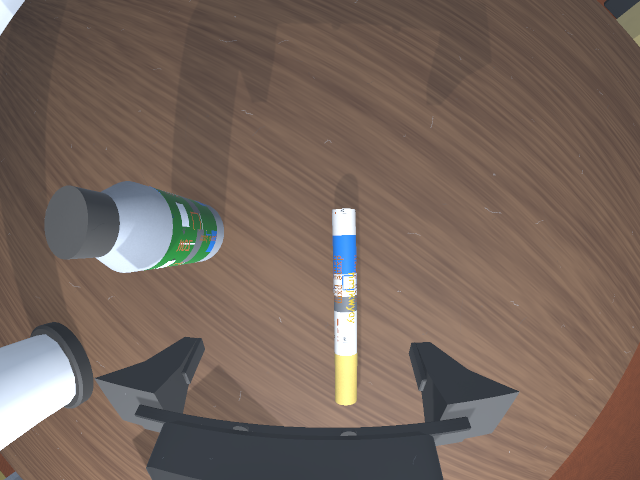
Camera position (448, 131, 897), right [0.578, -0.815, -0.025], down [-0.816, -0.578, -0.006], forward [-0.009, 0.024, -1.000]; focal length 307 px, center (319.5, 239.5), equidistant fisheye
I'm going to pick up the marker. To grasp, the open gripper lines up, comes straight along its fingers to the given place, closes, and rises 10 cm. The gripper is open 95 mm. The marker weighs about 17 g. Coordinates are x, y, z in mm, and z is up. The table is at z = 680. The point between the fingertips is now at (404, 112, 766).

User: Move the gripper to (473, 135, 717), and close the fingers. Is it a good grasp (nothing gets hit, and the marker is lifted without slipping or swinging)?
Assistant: No

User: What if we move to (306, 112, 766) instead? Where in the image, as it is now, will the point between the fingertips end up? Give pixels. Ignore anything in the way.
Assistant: (206, 468)

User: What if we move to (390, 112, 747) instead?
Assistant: (292, 356)

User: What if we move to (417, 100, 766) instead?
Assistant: (343, 340)

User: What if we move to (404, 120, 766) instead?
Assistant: (289, 339)

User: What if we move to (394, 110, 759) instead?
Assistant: (297, 361)

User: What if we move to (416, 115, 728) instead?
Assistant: (317, 306)

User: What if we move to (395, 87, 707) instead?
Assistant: (335, 349)
